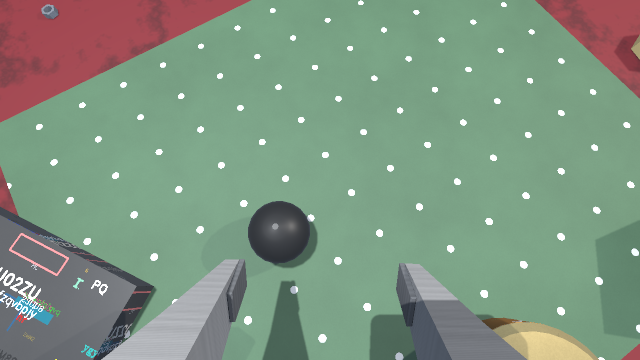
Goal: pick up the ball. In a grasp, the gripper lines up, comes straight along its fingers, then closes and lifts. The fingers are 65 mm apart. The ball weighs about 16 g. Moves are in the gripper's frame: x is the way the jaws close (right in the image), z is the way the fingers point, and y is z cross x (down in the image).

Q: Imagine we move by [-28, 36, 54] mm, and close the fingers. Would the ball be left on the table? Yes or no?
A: Yes

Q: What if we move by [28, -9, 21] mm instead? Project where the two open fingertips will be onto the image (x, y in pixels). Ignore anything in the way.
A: [313, 229] and [449, 232]

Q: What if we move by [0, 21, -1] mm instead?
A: [249, 311] and [392, 315]

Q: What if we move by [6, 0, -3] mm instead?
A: [259, 276] and [413, 280]
